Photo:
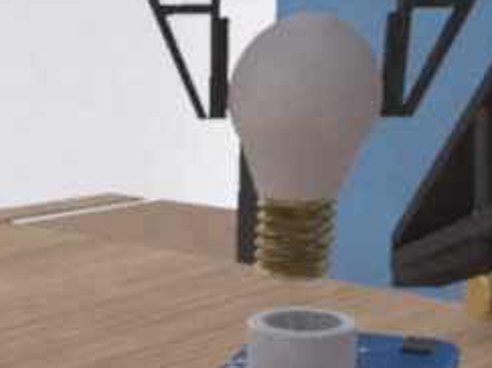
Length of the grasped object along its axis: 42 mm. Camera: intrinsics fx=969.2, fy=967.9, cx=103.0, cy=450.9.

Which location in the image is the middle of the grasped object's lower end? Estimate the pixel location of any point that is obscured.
(292, 270)
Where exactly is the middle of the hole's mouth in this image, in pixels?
(302, 320)
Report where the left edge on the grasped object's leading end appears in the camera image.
(255, 269)
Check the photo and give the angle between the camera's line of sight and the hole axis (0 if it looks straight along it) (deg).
75 degrees
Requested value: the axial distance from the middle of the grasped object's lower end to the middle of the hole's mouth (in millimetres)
10.1 mm
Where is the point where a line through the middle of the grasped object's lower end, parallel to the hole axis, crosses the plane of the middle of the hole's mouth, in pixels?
(290, 325)
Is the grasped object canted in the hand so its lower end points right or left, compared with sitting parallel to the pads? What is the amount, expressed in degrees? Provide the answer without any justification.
0 degrees
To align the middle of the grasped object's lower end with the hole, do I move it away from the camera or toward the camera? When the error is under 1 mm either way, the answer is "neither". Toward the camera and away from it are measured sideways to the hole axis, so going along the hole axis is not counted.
away
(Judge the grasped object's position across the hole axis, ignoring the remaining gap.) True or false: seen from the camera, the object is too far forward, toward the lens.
True
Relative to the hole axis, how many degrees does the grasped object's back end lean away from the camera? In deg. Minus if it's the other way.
-5
